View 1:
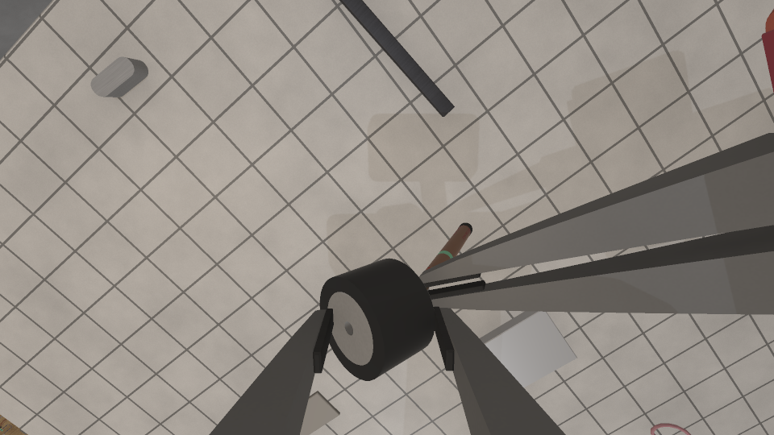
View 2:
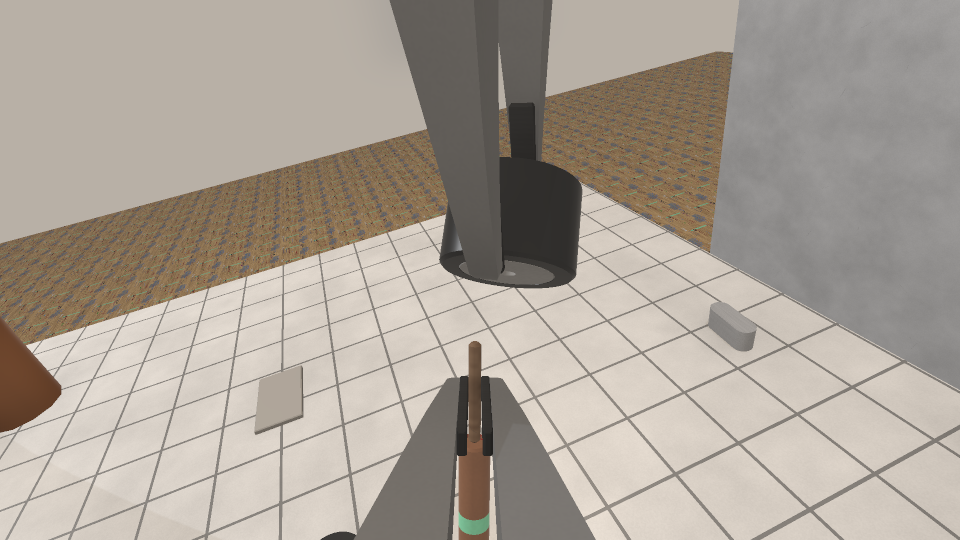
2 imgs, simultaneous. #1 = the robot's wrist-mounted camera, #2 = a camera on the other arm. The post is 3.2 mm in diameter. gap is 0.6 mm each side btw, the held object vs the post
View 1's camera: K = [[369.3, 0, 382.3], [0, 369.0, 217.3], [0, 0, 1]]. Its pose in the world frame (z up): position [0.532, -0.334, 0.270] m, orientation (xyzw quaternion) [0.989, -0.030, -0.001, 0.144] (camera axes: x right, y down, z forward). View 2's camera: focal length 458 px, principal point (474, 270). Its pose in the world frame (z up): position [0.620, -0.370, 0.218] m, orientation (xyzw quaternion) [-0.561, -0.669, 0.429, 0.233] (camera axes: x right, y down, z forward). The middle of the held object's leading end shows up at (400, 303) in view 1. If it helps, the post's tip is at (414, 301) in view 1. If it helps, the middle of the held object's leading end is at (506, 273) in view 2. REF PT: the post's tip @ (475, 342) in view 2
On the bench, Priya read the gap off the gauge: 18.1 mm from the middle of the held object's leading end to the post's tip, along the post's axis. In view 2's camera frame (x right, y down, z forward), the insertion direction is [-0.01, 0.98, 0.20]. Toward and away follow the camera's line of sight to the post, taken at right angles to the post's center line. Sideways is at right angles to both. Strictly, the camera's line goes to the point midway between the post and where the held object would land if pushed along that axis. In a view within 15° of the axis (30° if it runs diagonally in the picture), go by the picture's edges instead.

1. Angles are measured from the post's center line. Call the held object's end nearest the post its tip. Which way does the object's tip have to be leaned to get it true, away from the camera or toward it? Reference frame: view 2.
Away
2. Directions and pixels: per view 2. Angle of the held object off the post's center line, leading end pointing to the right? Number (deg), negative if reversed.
-6
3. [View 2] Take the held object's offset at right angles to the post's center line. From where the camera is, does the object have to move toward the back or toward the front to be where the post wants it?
back
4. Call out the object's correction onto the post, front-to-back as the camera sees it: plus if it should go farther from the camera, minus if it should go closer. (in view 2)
+3.1 mm
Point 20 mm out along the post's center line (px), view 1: (396, 327)
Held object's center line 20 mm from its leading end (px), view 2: (515, 193)
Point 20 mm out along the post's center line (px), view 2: (475, 262)
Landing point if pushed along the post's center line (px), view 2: (504, 347)
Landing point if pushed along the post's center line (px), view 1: (416, 283)
